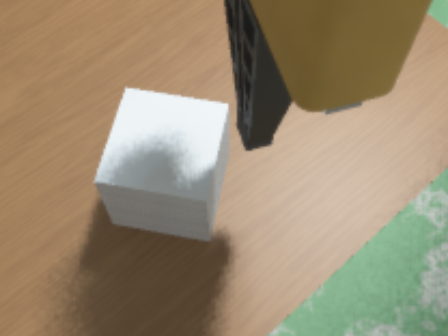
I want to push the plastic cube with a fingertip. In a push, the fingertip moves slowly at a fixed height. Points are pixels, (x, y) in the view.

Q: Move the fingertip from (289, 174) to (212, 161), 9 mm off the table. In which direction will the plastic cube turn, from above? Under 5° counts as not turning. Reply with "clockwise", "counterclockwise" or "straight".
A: counterclockwise
